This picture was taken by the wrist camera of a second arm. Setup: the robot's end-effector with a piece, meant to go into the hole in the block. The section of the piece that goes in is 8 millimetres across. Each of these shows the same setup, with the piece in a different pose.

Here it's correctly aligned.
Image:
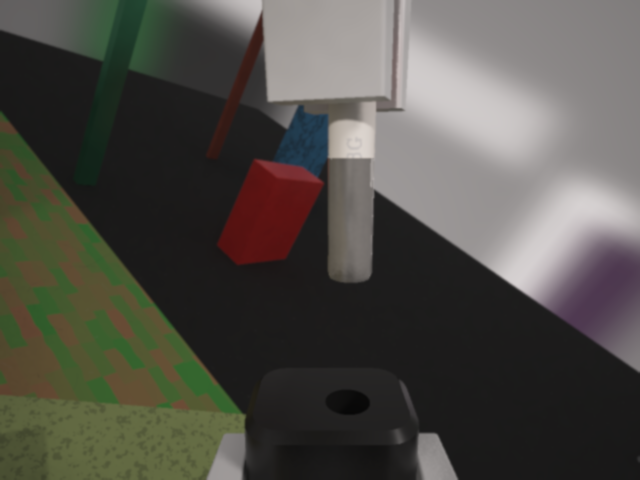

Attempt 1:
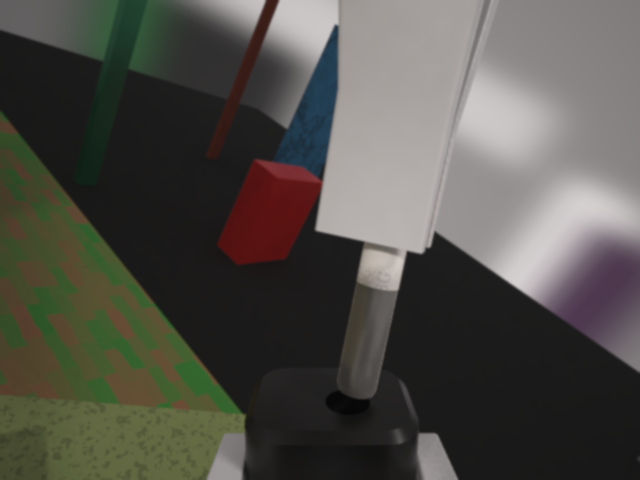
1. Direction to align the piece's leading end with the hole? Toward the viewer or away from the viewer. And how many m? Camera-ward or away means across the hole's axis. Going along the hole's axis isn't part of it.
0.0004 m toward
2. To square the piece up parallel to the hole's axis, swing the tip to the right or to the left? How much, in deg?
10° right
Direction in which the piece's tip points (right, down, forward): [-0.18, 0.98, 0.12]
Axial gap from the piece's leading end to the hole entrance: 0.0024 m

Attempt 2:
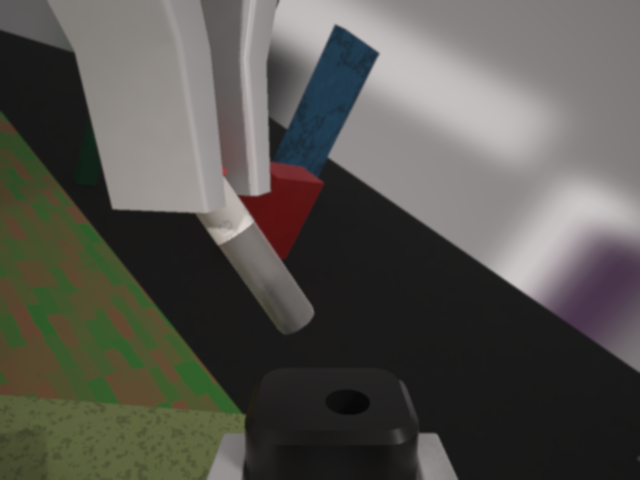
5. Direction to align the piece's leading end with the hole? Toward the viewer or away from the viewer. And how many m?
0.0034 m toward
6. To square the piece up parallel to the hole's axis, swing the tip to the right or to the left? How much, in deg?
32° left
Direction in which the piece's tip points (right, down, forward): [0.53, 0.82, 0.24]
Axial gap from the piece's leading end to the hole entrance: 0.0154 m

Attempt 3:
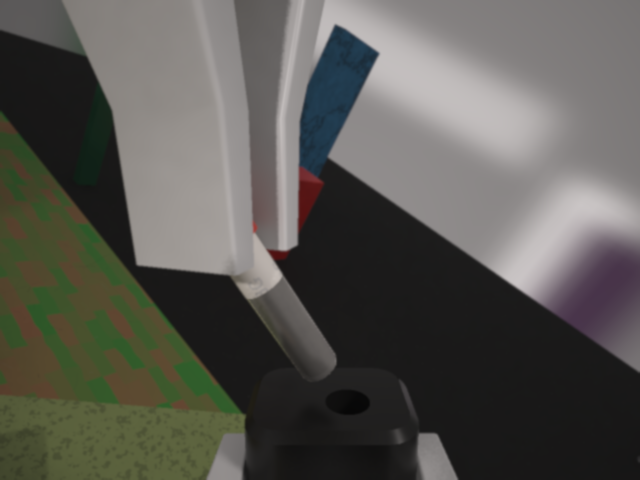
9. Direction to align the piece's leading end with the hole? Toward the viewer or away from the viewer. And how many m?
0.0031 m toward
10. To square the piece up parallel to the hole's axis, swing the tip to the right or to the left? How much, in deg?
29° left
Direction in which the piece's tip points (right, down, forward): [0.50, 0.81, 0.31]
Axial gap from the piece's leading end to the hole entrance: 0.0055 m

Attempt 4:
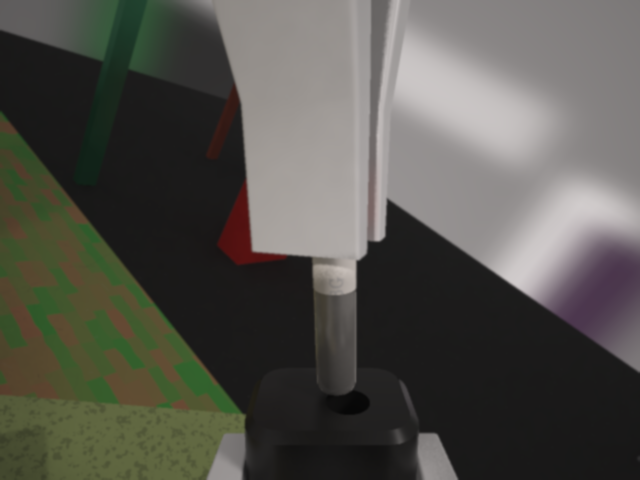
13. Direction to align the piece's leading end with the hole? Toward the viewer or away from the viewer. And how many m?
0.0030 m toward
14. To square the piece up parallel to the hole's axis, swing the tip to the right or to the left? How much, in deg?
1° left
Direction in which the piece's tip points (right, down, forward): [0.03, 0.96, 0.29]
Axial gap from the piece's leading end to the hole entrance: 0.0020 m

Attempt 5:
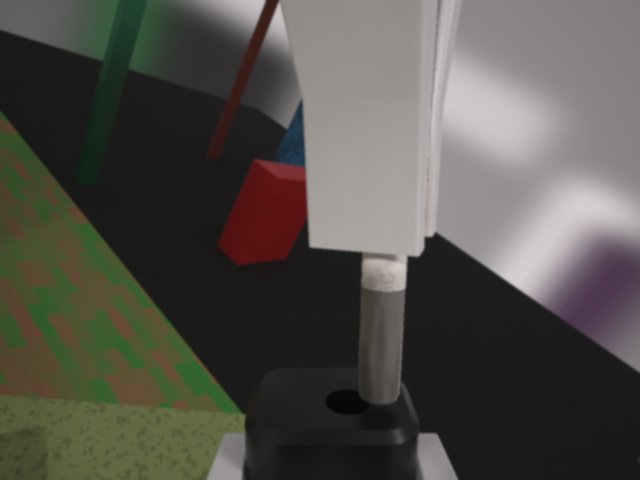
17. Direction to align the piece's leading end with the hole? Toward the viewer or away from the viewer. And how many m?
0.0012 m away
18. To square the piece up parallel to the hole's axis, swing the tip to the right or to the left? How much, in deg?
1° right
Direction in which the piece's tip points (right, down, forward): [-0.02, 0.99, 0.15]
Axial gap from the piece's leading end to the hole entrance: 0.0026 m

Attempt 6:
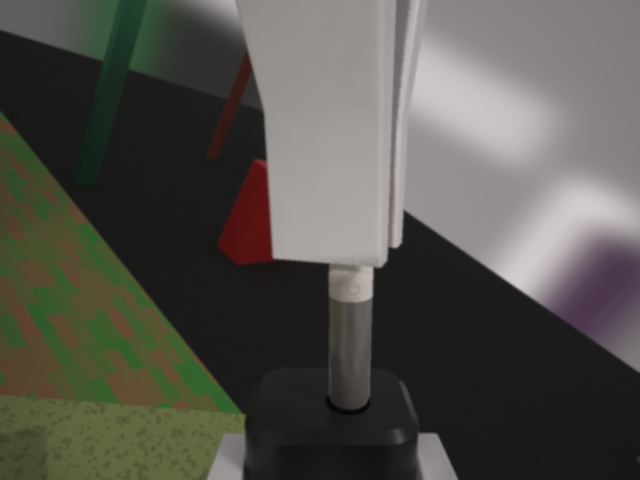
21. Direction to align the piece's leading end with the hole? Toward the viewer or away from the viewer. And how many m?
0.0001 m away
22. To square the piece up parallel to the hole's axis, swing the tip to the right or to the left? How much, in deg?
0°
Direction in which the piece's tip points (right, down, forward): [0.00, 0.98, 0.21]
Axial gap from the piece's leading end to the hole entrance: 0.0006 m

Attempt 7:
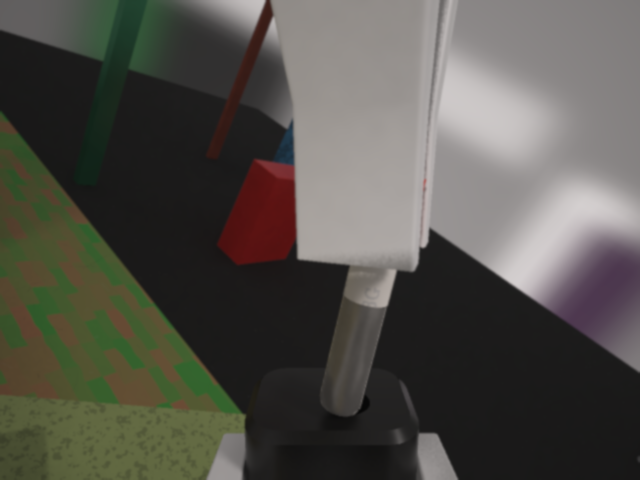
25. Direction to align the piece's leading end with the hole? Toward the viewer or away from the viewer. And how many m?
0.0036 m away
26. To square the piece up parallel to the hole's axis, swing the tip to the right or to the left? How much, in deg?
12° right
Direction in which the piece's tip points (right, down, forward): [-0.21, 0.96, 0.21]
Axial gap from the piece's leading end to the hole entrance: 0.0017 m
